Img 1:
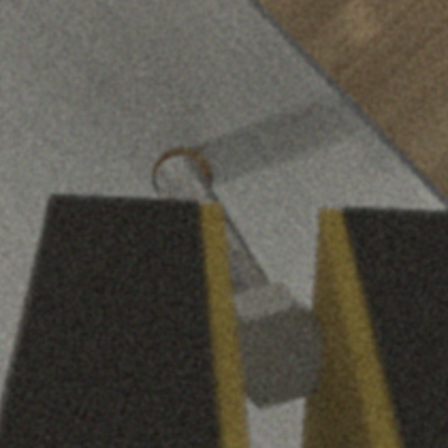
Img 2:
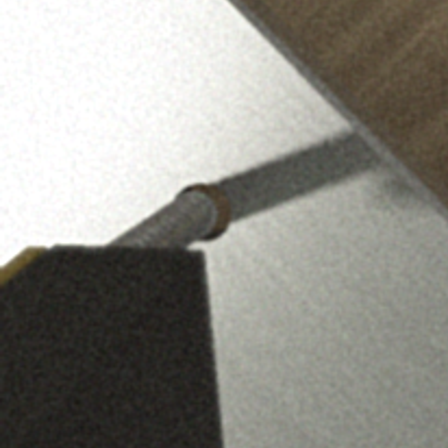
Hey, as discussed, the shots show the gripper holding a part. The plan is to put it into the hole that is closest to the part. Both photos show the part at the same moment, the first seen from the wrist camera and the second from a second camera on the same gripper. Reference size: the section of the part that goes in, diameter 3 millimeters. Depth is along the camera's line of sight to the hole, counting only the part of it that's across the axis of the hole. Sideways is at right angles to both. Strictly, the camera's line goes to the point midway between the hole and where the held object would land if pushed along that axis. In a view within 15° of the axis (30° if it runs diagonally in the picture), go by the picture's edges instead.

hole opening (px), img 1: [182, 176]
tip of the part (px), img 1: [178, 178]
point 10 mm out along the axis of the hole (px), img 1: [191, 246]
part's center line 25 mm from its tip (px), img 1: [273, 348]
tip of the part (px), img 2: [193, 214]
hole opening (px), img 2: [201, 212]
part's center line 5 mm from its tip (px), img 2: [154, 241]
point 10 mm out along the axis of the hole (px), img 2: [96, 283]
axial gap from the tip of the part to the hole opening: 0 mm
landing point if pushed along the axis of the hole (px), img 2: [196, 212]
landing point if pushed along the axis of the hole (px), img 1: [178, 175]
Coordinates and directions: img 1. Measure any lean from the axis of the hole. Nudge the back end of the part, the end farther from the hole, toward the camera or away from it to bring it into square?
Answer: Away from it
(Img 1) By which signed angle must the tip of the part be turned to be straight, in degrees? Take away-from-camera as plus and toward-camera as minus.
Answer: -3°
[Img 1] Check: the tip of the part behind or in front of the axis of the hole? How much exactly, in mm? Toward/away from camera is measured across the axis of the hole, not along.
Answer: 0 mm
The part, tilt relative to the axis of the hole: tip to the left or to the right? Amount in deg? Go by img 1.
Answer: left, 8 degrees
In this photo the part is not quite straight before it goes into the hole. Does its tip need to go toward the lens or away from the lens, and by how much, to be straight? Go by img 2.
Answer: Toward the lens, 9°
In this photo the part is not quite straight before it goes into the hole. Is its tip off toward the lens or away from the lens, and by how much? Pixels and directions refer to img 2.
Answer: Away from the lens, 9°
